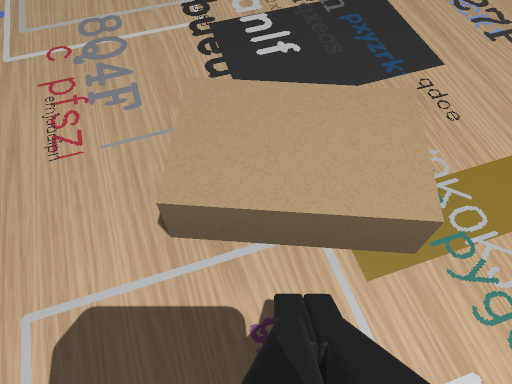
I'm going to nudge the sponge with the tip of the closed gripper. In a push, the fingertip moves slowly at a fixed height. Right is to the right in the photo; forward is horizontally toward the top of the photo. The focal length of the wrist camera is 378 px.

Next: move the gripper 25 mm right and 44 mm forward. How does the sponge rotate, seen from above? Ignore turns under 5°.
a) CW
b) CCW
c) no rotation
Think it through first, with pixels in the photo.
The push goes from [302, 314] to [356, 204].
In the photo, it goes mostly up.
The center of mass is at [295, 161].
The push's line passes right of the center of mass.
Pushing up, right of the center of mass, turns it counterclockwise.
Answer: b

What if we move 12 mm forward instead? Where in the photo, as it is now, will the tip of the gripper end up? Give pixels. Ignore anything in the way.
[300, 280]

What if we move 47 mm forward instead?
[294, 197]

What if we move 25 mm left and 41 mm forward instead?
[232, 211]
